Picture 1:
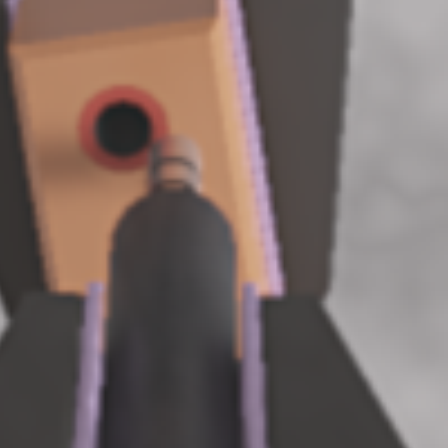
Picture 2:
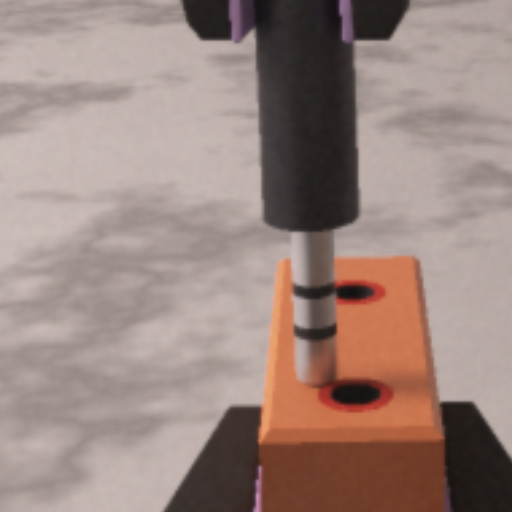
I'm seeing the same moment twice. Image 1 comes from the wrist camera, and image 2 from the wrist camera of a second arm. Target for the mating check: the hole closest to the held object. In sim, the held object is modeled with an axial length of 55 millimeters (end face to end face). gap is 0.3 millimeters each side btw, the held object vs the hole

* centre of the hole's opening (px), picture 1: (123, 128)
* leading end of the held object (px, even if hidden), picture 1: (174, 155)
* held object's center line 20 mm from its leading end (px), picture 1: (172, 292)
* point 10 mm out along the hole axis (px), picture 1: (116, 191)
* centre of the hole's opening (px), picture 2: (355, 394)
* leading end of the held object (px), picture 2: (317, 381)
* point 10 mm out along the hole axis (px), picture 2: (353, 275)
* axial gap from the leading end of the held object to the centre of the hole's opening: 0 mm
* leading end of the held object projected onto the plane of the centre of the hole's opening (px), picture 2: (317, 383)
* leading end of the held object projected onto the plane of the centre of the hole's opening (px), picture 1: (174, 154)
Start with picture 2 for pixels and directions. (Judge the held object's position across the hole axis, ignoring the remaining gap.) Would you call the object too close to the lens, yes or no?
No
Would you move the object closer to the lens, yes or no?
Yes
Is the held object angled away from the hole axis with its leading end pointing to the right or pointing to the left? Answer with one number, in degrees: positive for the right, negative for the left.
+1
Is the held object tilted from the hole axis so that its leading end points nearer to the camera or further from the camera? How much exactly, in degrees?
0°
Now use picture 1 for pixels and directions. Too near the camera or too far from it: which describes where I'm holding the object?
Too far from it.
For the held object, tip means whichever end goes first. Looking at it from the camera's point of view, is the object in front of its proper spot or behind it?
behind
